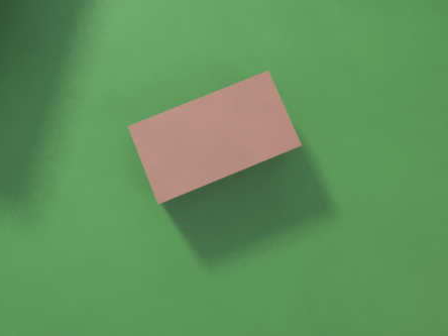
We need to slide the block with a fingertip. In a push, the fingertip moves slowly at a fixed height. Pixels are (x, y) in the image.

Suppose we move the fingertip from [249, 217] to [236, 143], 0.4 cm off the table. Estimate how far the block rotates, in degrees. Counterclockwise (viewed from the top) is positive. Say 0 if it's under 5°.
28
